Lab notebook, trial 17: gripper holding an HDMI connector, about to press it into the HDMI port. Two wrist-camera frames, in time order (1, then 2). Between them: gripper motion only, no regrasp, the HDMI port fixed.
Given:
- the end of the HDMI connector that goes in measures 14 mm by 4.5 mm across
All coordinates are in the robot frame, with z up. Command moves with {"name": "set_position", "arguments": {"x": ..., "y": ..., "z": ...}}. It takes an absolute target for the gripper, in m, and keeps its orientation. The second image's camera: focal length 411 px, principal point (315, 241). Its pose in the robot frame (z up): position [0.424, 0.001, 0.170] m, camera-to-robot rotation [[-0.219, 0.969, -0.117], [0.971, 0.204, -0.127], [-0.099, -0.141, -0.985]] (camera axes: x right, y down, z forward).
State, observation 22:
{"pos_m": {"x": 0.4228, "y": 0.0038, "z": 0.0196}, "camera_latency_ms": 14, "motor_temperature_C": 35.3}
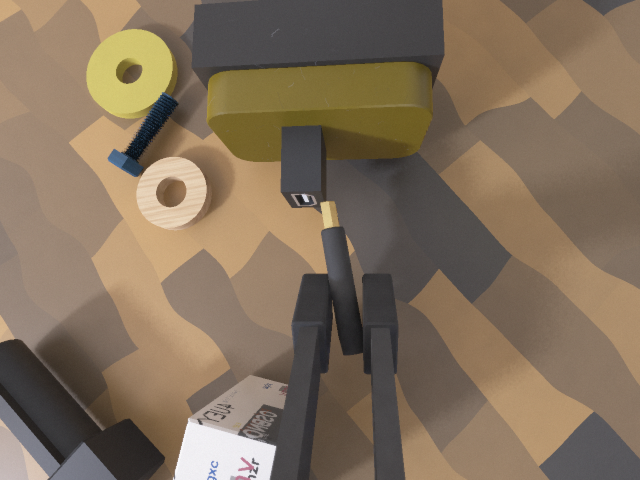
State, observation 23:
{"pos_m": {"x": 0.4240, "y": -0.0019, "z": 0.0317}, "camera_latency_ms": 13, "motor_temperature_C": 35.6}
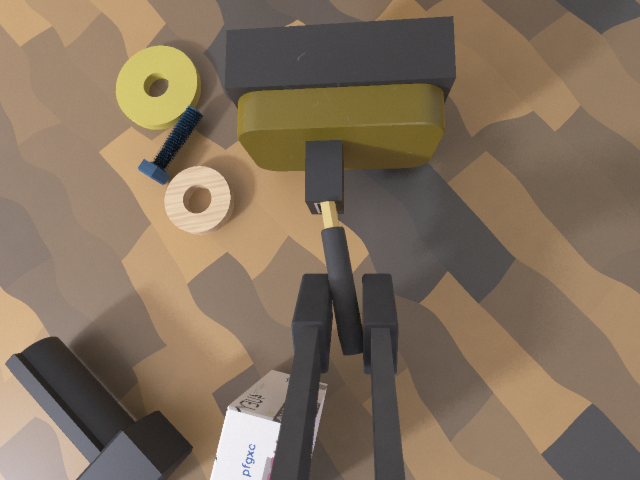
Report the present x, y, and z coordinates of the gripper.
{"x": 0.4240, "y": -0.0019, "z": 0.0317}
